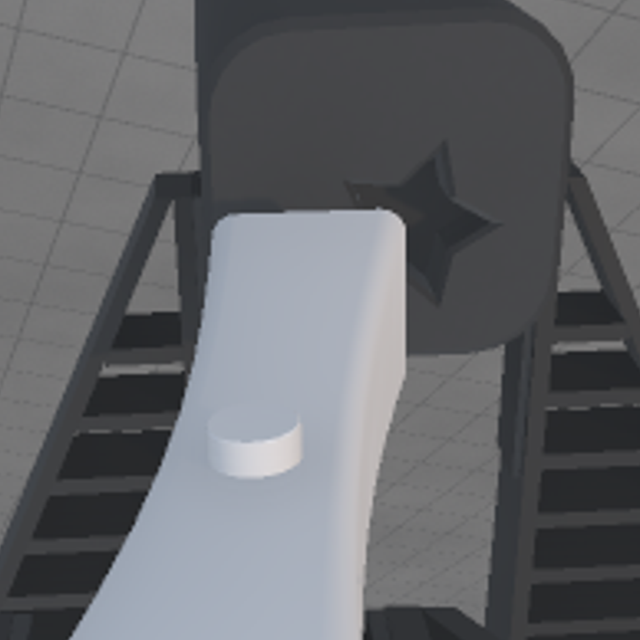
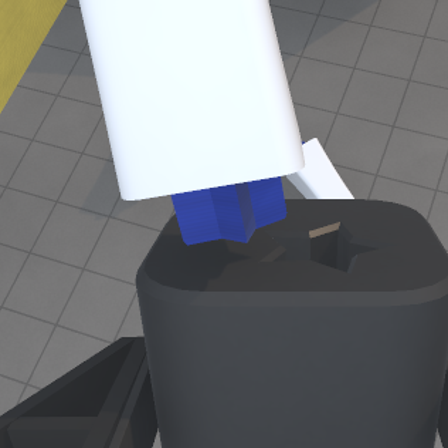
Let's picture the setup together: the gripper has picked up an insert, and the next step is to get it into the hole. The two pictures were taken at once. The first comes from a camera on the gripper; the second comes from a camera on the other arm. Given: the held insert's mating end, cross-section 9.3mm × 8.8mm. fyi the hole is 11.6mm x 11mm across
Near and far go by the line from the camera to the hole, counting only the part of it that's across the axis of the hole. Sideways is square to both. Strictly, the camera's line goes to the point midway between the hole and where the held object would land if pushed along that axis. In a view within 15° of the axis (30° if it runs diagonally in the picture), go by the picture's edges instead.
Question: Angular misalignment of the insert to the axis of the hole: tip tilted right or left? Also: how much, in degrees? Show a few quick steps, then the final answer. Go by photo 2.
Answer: Tip at [233, 226]
10 mm back along its center line: [205, 106]
If it were straight, that would be at [225, 104]
The difference has a component of 19.8 px left
At about 12.73 px/mm, that's 19.8 / 12.73 = 1.6 mm
Its tail end leans asin(1.6 / 10) = 9° that way, so its tip points right
=> right, 9°

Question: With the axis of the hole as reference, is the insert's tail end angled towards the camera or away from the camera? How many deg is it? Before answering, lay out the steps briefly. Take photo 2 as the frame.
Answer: Tip at [233, 226]
10 mm back along its center line: [205, 106]
If it were straight, that would be at [225, 104]
The difference has a component of 0.5 px towards the camera
At about 2.21 px/mm, that's 0.5 / 2.21 = 0.2 mm
Its tail end leans asin(0.2 / 10) = 1° that way, so its tip points away from the camera
=> towards, 1°

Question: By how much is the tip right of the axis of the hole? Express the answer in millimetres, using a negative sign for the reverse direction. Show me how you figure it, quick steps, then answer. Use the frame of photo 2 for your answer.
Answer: Tip at [233, 226], hole at [322, 245]
Gap along the axis ≈ 2.7 mm
Pushed straight in, it lands at [234, 256]
Its miss has a component of 87.3 px left
Scale that way ≈ 10.82 px/mm
Offset = 87.3 / 10.82 = 8.1 mm
=> -8.1

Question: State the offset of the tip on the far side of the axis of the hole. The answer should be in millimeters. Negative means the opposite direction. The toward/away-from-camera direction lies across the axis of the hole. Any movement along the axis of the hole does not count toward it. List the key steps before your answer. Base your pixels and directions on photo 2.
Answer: Photo 2: tip at [233, 226], hole at [322, 245]
Photo 1: tip at [316, 278], hole at [414, 228]
Let g be the gap along the axis, d the offset away from photo 2's camera, and s the offset to the right in photo 2
s ≈ -8.1 mm
In photo 2 it looks 1.4 mm out along the axis: 0.94 g + 0.35 d + 0.03 s = 1.4
In photo 1 it looks -0.3 mm out along the axis: 0.32 g - 0.85 d + 0.41 s = -0.3
Solving: g = 2.7 mm, d = -2.5 mm
=> -2.5
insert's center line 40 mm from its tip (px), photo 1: [262, 542]
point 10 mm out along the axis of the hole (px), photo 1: [435, 268]
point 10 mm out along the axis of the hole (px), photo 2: [324, 133]
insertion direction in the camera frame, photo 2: [0.00, 0.86, 0.51]
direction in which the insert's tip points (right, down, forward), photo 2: [0.15, 0.84, 0.52]
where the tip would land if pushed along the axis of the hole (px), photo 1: [313, 267]
